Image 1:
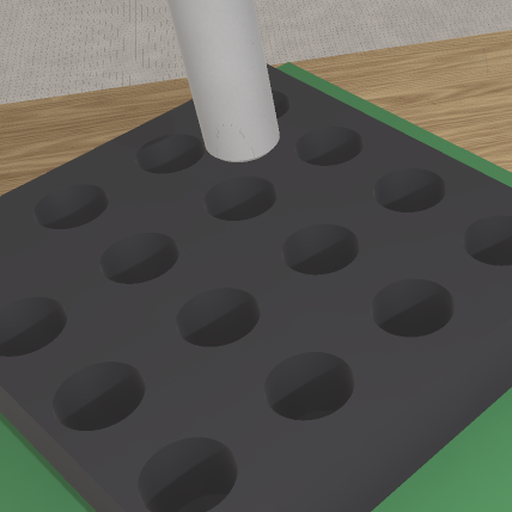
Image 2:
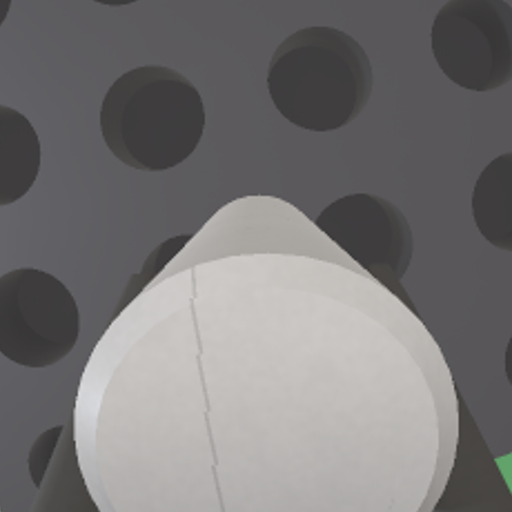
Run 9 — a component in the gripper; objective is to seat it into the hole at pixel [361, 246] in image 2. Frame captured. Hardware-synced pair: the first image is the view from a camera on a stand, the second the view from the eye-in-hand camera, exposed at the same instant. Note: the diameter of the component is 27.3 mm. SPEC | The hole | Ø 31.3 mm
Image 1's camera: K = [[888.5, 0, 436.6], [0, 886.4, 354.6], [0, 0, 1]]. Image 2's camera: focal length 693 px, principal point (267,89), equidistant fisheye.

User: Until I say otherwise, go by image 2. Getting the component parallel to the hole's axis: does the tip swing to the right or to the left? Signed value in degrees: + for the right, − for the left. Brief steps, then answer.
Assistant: Tip at (259,254)
50 mm back along its center line: (260,292)
If it were straight, that would be at (260,292)
The difference has a component of 0.0 px to the right
At about 6.44 px/mm, that's 0.0 / 6.44 = 0.0 mm
Its back end leans asin(0.0 / 50) = 0° that way
Answer: 0
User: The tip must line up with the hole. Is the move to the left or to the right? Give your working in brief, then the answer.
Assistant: Tip at (259,254), hole at (361,246)
Gap along the axis ≈ 44.5 mm
Pushed straight in, it lands at (258,236)
Its miss has a component of 103.3 px to the left
Scale that way ≈ 3.42 px/mm
Offset = 103.3 / 3.42 = 30.2 mm
Answer: Right
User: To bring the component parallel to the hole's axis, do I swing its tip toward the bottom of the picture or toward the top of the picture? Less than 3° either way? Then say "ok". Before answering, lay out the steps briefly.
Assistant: Tip at (259,254)
50 mm back along its center line: (260,292)
If it were straight, that would be at (260,292)
The difference has a component of 0.0 px toward the bottom of the picture
At about 6.25 px/mm, that's 0.0 / 6.25 = 0.0 mm
Its back end leans asin(0.0 / 50) = 0° that way
Answer: ok
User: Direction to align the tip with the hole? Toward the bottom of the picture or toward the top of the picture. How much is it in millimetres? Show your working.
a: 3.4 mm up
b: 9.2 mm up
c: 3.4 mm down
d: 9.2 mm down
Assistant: Tip at (259,254), hole at (361,246)
Gap along the axis ≈ 44.5 mm
Pushed straight in, it lands at (258,236)
Its miss has a component of 11.4 px toward the top of the picture
Scale that way ≈ 3.39 px/mm
Offset = 11.4 / 3.39 = 3.4 mm
Answer: c
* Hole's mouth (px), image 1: (240,197)
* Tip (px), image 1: (243,144)
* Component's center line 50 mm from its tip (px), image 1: (214,13)
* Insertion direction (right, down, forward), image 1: [0.03, 0.68, 0.73]
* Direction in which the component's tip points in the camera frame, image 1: [0.03, 0.68, 0.73]
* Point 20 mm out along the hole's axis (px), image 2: (372,254)
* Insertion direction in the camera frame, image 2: [-0.02, 0.12, 0.99]
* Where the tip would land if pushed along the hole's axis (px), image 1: (264,237)
